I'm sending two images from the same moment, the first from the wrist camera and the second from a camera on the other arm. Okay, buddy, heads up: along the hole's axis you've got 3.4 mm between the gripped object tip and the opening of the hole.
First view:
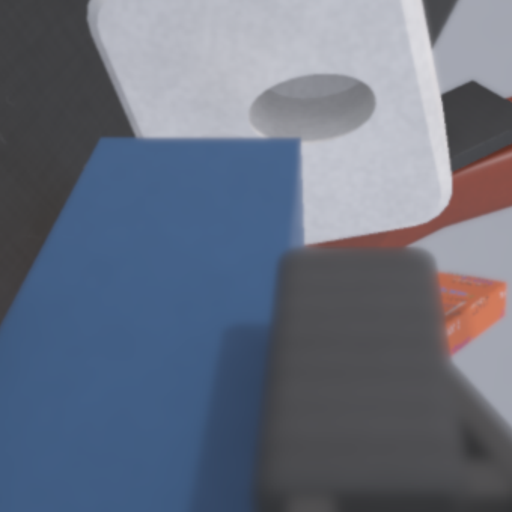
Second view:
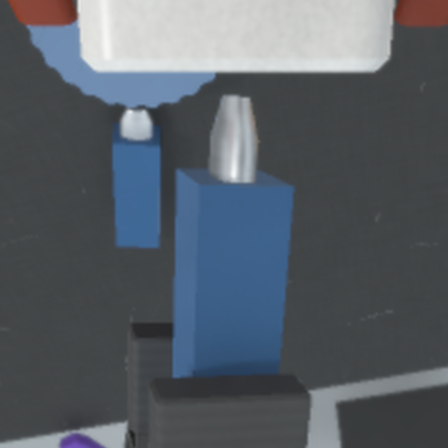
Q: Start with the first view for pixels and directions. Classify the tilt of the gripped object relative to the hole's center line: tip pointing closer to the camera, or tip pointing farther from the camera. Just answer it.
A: Farther

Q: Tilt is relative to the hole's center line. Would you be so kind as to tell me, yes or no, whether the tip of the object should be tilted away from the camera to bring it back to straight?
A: No

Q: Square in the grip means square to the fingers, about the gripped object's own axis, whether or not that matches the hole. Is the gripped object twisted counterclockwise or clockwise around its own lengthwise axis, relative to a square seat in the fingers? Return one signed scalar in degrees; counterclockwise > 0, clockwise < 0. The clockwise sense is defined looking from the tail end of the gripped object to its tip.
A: 0

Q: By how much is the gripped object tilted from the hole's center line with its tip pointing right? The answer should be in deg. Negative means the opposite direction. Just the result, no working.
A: -1

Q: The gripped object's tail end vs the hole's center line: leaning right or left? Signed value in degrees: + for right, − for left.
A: +1

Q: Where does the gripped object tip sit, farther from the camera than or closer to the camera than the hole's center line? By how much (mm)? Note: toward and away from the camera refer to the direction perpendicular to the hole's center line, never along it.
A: Farther, 4 mm

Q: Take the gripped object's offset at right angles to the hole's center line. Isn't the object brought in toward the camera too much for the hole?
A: No

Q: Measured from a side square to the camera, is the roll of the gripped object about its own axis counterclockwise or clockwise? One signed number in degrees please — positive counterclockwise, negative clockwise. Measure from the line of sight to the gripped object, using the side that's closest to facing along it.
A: +17

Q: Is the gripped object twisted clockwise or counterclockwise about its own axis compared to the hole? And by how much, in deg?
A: Clockwise, 13°

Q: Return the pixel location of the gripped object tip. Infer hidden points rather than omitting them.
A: (221, 147)

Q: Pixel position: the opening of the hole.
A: (311, 110)

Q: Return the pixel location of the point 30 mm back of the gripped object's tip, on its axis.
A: (157, 390)

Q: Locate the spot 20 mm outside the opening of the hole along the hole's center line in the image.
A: (293, 248)

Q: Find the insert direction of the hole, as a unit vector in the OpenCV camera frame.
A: [0.03, -0.59, 0.81]

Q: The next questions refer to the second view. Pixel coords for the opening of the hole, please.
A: (235, 66)

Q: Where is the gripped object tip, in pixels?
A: (236, 96)

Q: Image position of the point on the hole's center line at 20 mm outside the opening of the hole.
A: (235, 255)

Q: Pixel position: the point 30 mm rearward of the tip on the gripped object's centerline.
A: (224, 343)

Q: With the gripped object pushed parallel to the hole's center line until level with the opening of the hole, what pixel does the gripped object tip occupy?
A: (236, 63)

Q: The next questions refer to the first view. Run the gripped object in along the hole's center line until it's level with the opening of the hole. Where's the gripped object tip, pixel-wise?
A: (227, 128)

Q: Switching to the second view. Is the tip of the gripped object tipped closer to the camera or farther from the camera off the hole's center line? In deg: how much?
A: Farther, 2°

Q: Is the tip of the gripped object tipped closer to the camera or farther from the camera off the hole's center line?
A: Farther
